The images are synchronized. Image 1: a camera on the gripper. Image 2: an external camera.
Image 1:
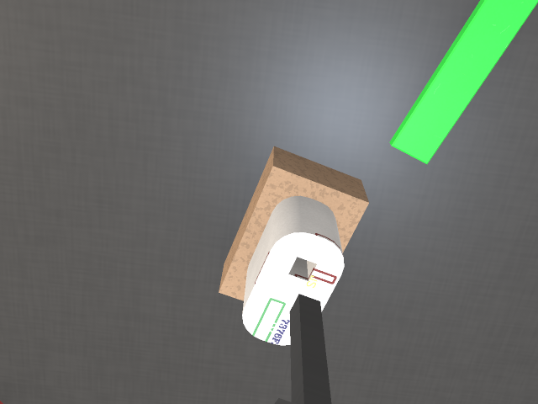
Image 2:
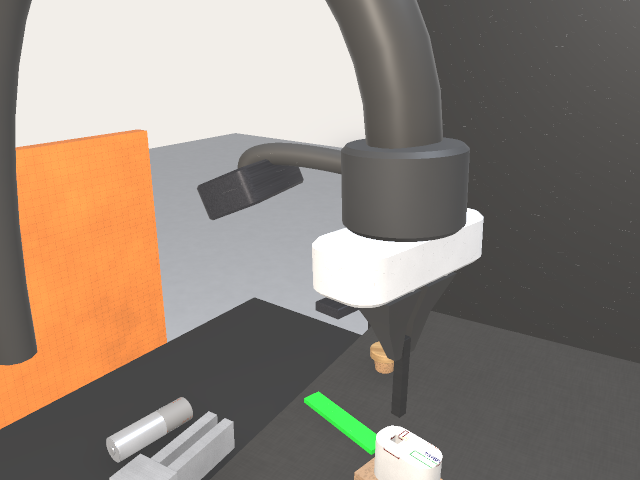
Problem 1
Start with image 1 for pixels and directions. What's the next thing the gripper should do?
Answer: It's lined up and straight, so guide it straight in.

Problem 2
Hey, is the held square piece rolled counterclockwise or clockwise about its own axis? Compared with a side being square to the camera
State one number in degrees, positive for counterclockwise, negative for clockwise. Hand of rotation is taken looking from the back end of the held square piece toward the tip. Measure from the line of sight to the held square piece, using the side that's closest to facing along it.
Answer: -27
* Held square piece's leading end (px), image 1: (304, 305)
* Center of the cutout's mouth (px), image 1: (302, 269)
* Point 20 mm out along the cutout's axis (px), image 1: (304, 303)
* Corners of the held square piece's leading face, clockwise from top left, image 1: (298, 293), (320, 300), (310, 318), (289, 310)
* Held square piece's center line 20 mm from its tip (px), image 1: (307, 348)
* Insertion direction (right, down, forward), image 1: [0.02, -0.41, 0.91]
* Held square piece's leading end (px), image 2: (398, 413)
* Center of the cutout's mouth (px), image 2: (396, 439)
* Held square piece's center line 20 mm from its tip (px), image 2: (400, 388)
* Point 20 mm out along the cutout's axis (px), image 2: (398, 415)
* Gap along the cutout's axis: 21 mm
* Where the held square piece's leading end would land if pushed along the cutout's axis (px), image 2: (396, 439)
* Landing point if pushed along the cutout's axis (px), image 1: (302, 269)
